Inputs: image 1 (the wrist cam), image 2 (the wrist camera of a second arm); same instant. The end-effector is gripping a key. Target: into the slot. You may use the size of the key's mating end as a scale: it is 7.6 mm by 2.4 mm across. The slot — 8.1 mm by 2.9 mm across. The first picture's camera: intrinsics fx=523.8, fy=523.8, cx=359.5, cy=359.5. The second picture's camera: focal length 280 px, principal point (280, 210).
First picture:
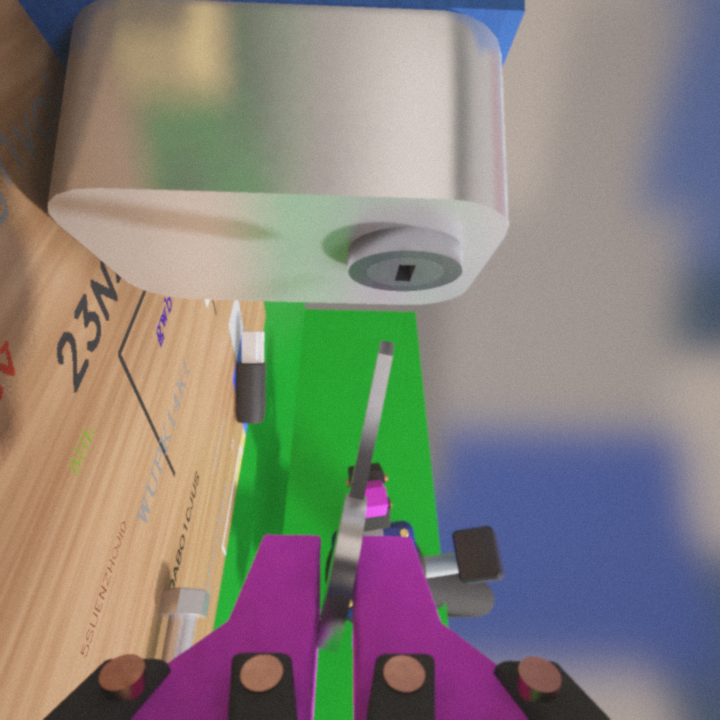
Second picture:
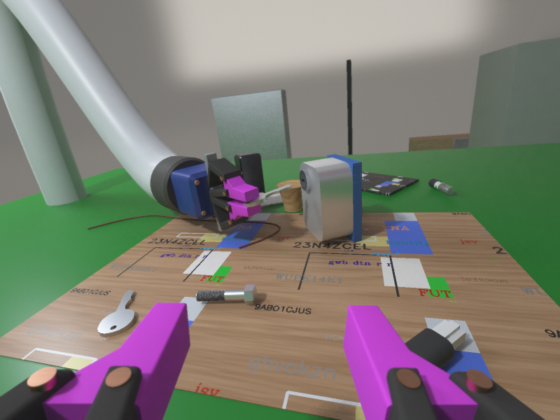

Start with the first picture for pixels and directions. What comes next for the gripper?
Tilt the key's rear end 11° to the right, pivoting on its leading end. Move the key 3.1 mm to the right. Then guide it straight in.
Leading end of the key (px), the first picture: (387, 343)
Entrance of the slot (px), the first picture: (404, 273)
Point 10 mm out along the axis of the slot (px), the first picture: (404, 327)
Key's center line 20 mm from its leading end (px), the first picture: (364, 456)
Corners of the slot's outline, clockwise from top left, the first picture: (399, 264), (416, 264), (410, 281), (394, 280)
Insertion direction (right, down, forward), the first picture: [0.02, -0.98, 0.19]
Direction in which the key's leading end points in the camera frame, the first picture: [0.20, -0.96, 0.21]
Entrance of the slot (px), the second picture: (303, 180)
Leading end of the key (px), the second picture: (291, 185)
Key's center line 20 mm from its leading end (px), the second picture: (272, 193)
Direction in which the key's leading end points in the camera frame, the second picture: [0.92, -0.36, 0.14]
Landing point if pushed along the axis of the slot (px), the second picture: (303, 183)
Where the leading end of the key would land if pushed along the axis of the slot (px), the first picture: (387, 273)
